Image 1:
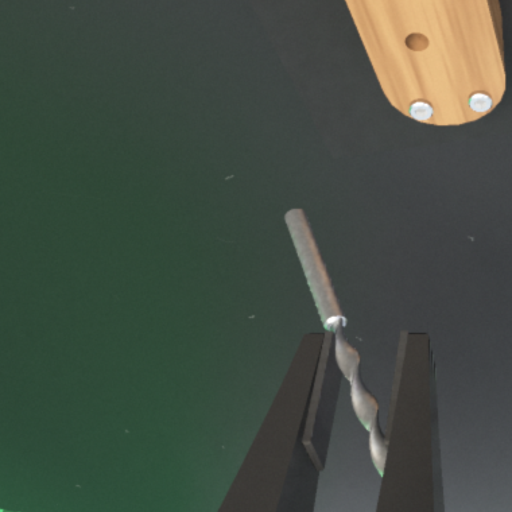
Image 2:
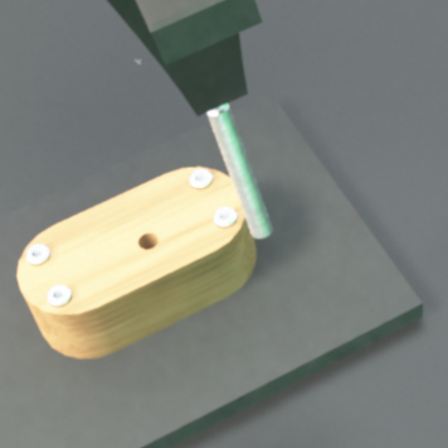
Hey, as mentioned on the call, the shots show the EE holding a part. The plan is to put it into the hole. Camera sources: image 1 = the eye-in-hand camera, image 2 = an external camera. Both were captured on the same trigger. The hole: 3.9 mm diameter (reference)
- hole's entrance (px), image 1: (417, 42)
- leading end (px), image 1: (295, 214)
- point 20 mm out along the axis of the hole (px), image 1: (416, 135)
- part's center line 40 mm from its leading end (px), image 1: (367, 408)
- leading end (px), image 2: (263, 233)
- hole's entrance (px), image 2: (148, 241)
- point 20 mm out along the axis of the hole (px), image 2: (125, 171)
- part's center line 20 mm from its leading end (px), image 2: (225, 130)
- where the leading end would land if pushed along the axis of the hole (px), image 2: (277, 302)
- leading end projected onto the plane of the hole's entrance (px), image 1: (303, 122)

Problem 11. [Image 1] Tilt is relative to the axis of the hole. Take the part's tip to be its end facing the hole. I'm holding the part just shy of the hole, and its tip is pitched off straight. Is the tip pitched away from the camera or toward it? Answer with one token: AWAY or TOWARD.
AWAY

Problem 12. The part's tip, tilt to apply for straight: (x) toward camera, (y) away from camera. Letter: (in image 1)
x

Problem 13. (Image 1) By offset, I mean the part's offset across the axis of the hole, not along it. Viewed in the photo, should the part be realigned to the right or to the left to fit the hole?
Right

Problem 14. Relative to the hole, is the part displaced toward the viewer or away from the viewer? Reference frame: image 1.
Away from the viewer

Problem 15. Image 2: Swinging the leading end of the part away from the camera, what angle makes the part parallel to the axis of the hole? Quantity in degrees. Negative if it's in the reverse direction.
19

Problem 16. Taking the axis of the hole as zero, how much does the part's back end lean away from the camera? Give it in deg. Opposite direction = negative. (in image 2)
19

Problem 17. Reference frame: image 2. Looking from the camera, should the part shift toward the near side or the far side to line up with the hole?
Far side

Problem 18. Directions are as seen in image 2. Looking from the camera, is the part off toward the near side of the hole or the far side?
Near side
